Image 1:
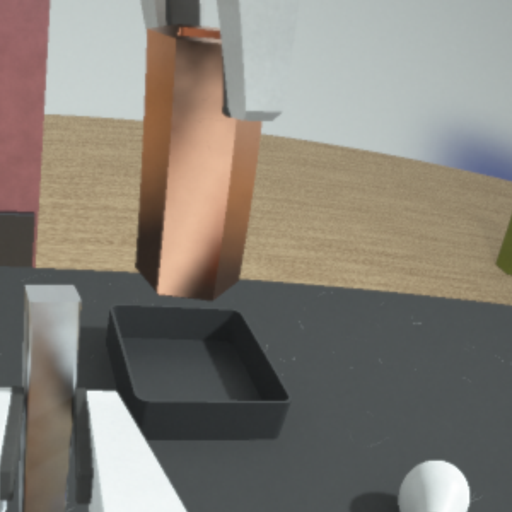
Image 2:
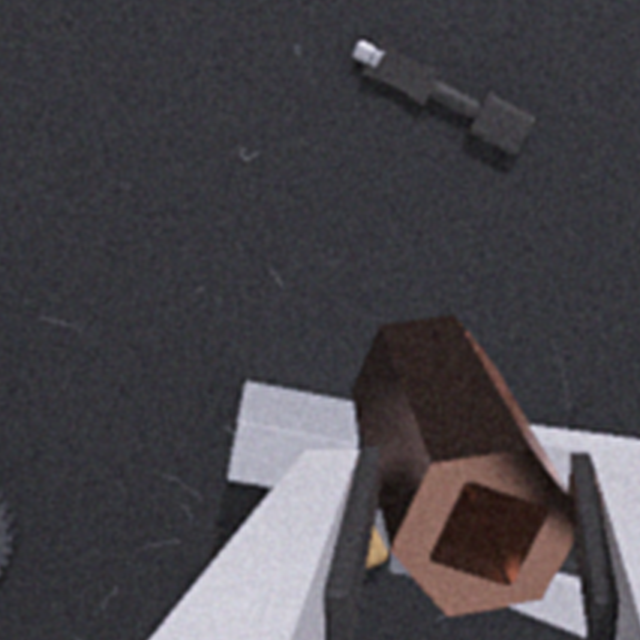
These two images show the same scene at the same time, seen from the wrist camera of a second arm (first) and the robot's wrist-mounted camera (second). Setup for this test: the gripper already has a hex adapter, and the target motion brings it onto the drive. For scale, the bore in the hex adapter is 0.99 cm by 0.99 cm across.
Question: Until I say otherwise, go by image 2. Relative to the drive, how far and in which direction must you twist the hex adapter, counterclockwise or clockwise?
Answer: Twist it 19.1° counterclockwise.
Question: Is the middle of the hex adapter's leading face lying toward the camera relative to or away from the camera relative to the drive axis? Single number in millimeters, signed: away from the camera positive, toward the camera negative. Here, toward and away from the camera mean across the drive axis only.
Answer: -26.3
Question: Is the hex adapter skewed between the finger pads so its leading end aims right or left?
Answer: Left
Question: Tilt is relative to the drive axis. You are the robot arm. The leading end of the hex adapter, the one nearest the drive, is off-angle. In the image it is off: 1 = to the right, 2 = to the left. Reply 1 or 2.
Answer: 2
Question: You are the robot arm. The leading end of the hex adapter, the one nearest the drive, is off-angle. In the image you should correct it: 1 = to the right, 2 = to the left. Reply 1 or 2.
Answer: 1
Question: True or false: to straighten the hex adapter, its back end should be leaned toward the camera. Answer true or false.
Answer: true
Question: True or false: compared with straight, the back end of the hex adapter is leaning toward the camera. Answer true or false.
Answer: false
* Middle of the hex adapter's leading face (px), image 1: (187, 275)
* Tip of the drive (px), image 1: (52, 292)
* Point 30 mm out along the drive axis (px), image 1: (58, 130)
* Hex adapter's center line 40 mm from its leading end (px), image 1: (206, 71)
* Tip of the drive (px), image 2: (423, 546)
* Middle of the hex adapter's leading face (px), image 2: (423, 379)
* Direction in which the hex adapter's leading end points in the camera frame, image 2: [-0.13, -0.40, 0.91]
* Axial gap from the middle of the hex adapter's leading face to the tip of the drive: 3.2 mm
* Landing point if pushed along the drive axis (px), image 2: (425, 373)
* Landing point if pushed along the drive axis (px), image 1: (185, 290)
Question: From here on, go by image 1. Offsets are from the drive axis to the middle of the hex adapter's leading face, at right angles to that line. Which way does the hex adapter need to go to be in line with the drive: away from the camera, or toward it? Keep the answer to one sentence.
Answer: It needs to go toward the camera.
